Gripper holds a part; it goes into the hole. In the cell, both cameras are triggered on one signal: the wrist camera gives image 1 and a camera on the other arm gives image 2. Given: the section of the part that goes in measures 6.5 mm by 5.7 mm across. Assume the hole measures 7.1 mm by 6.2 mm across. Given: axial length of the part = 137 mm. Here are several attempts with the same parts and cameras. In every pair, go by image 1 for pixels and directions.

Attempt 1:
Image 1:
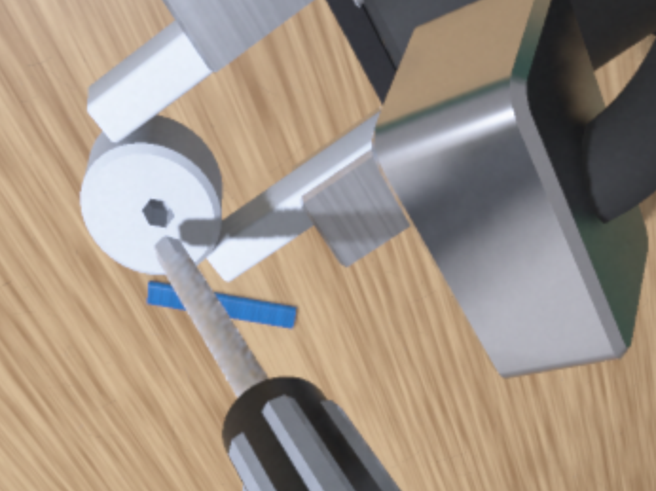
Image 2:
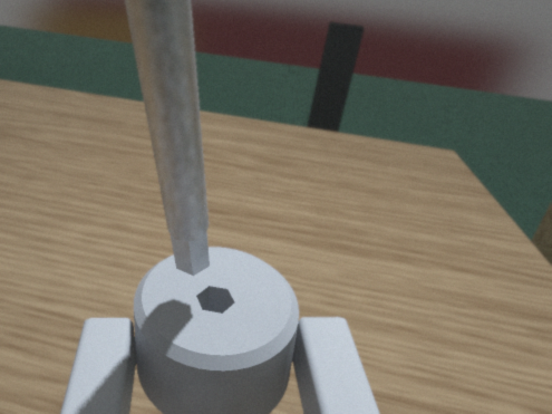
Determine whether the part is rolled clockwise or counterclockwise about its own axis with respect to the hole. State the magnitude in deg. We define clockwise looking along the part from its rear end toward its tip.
16 degrees clockwise
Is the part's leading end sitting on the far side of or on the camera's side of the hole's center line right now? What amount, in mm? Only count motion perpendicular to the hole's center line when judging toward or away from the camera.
3 mm to the far side
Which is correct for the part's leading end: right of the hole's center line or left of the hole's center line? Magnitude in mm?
3 mm right
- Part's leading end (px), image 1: [167, 249]
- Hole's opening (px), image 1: [158, 213]

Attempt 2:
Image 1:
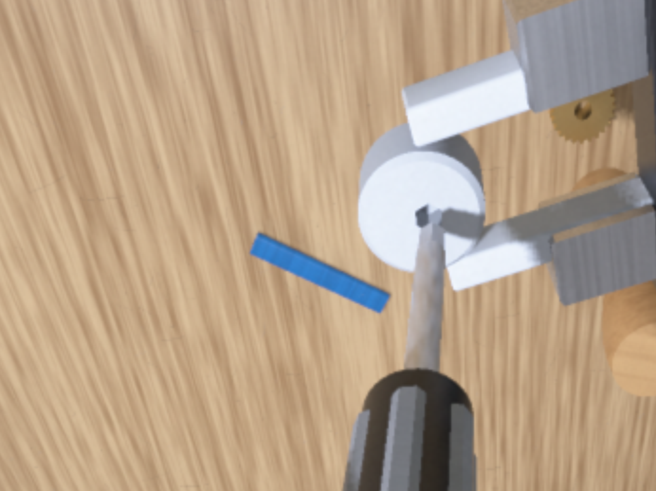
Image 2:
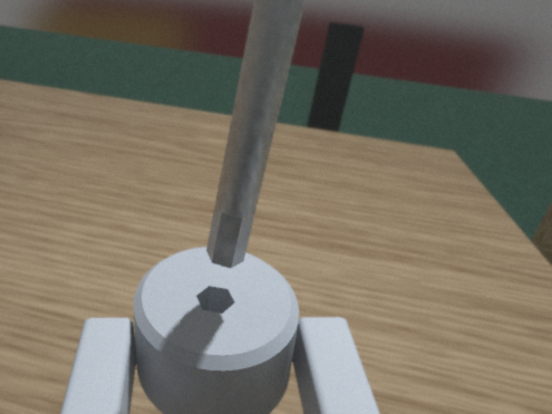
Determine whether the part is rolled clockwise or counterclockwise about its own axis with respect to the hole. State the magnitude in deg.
3 degrees clockwise
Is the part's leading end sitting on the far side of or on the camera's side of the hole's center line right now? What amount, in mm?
1 mm to the camera's side
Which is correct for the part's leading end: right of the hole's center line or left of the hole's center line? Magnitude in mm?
1 mm right
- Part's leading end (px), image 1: [432, 235]
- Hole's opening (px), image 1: [428, 217]

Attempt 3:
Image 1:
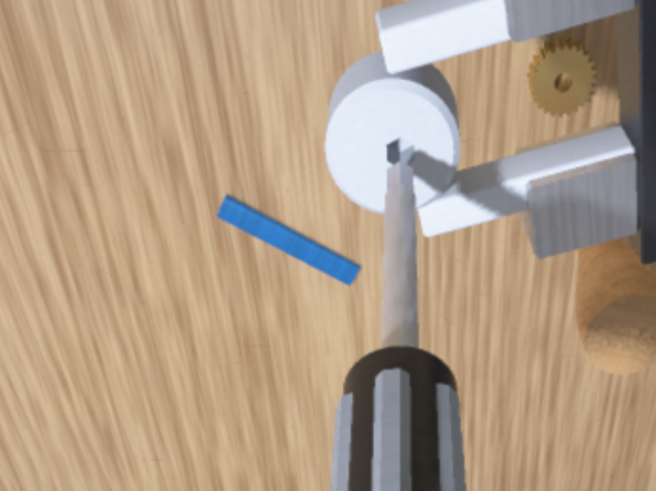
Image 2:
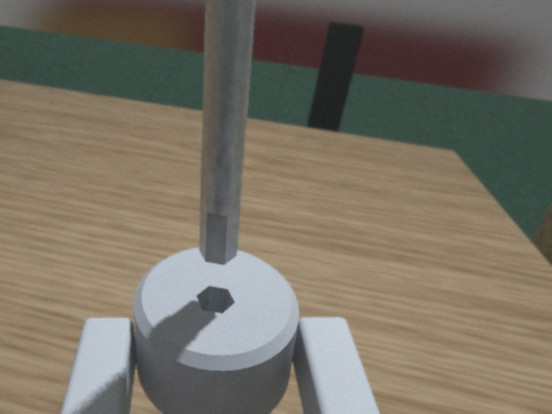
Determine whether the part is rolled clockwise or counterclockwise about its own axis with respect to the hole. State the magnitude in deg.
0 degrees
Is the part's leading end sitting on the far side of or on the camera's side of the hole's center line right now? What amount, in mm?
0 mm
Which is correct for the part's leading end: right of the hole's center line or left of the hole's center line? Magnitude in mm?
0 mm
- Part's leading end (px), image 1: [400, 175]
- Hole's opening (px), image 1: [400, 153]

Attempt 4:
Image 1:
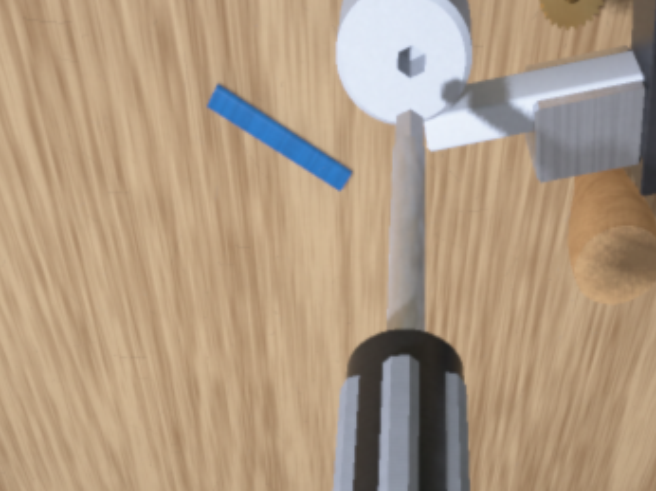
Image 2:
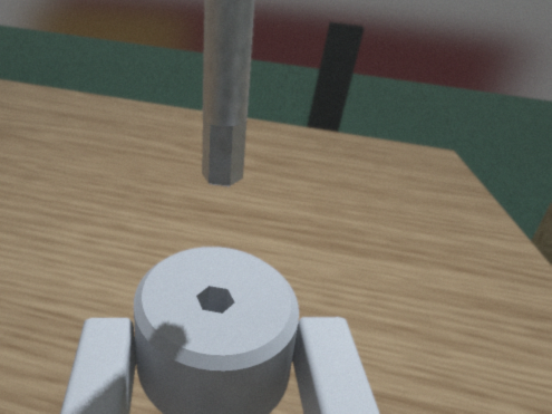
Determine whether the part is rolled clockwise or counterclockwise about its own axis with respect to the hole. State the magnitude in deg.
0 degrees
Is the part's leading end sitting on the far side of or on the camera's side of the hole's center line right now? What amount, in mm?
0 mm
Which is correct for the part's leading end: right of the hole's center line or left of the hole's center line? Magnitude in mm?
0 mm
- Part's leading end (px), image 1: [409, 123]
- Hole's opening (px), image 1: [411, 61]

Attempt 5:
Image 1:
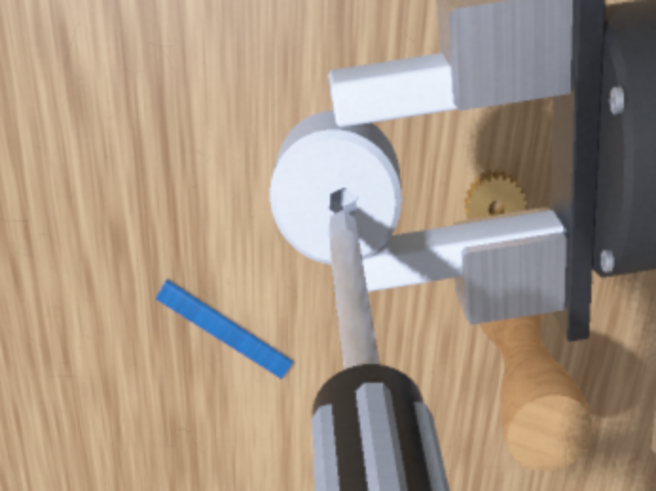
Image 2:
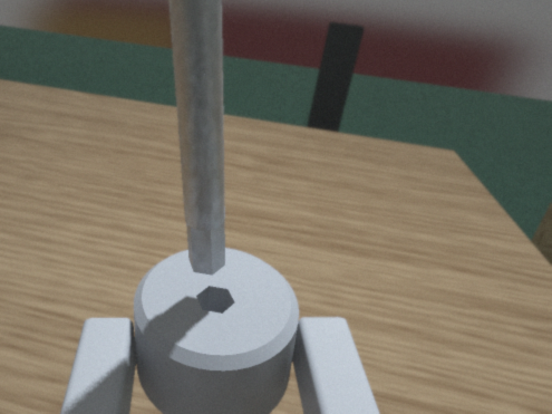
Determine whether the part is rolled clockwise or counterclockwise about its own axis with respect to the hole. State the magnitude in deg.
3 degrees clockwise
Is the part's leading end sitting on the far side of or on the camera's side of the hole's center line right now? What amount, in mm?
2 mm to the far side
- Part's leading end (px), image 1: [341, 223]
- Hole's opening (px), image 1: [343, 203]
